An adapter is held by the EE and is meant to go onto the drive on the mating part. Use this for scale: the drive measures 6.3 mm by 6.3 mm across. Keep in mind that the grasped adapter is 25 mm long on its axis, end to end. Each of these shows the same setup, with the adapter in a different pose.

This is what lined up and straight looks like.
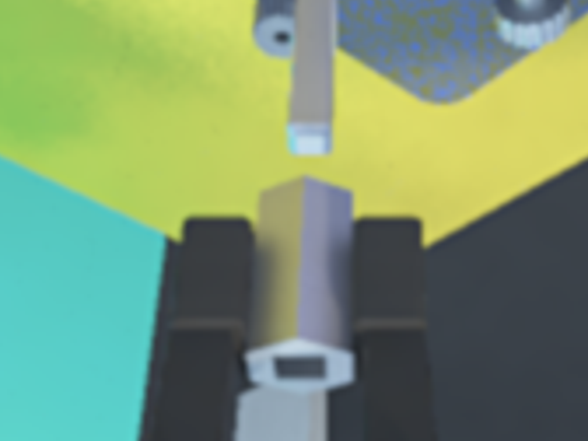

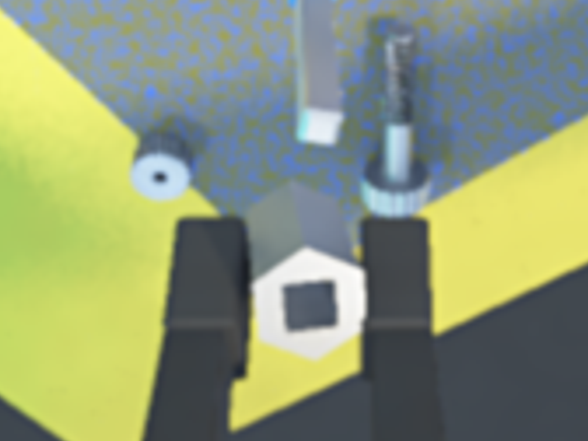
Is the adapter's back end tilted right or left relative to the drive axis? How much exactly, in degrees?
right, 5°
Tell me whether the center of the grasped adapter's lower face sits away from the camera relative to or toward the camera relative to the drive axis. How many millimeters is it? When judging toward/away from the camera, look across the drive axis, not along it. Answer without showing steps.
toward, 3.3 mm
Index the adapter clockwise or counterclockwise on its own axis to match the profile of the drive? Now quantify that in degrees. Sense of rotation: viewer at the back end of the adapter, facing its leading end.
clockwise, 15°
